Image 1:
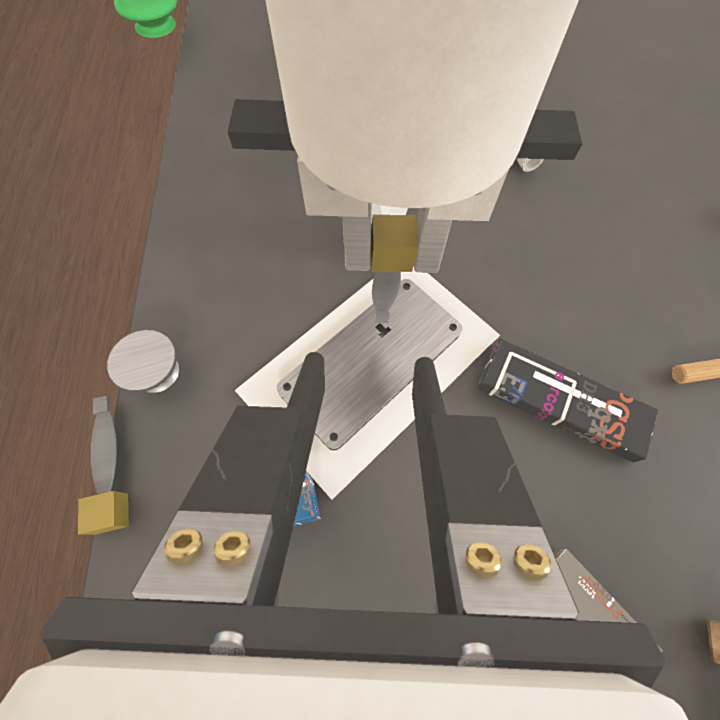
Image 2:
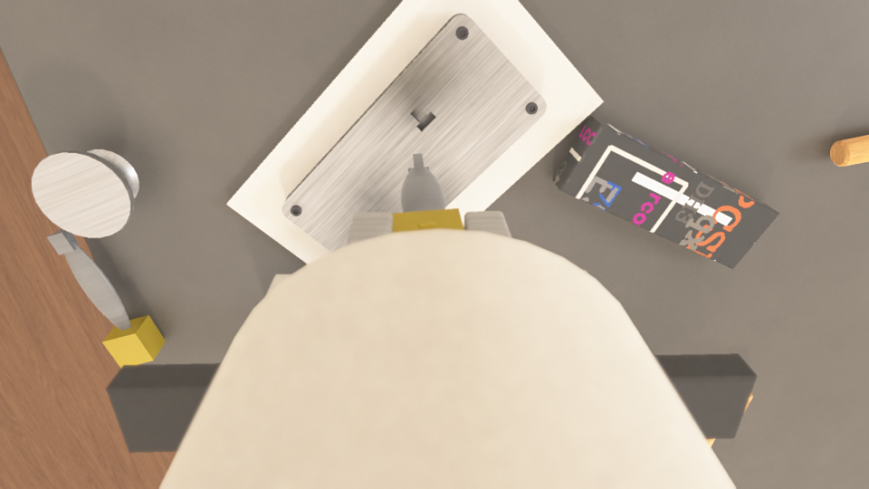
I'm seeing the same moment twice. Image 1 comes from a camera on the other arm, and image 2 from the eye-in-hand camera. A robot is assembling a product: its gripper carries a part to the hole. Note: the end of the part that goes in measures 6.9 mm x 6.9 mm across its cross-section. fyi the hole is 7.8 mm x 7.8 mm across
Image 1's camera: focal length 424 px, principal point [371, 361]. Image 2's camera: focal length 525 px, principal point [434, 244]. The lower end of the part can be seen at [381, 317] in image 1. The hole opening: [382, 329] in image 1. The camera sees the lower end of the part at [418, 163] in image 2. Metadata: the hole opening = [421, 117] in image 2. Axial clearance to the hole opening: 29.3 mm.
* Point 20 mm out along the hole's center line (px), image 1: [384, 312]
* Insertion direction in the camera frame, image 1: [-0.03, 0.38, 0.92]
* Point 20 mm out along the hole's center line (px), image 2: [423, 132]
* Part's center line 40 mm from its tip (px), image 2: [424, 216]
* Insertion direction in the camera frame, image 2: [-0.05, -0.47, 0.88]
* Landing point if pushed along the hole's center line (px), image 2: [416, 137]
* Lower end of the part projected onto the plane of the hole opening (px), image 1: [378, 341]
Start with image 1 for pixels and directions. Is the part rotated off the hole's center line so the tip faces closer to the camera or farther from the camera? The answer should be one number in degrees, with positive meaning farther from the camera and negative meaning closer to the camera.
1
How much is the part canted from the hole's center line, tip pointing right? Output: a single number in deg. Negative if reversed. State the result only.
-1
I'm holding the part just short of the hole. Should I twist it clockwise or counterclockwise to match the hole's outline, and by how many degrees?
Counterclockwise, 42 degrees.
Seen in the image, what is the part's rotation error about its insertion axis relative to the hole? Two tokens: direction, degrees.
clockwise 42
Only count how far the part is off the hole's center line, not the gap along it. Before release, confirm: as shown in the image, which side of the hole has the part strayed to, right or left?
Left
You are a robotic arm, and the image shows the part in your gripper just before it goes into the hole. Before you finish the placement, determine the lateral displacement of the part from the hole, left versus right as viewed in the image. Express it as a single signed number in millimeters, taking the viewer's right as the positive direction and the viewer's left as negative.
-1 mm
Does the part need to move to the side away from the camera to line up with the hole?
Yes
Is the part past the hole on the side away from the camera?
No
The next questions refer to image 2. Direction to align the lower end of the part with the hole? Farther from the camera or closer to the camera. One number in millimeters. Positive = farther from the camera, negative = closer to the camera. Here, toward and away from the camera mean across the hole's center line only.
-8
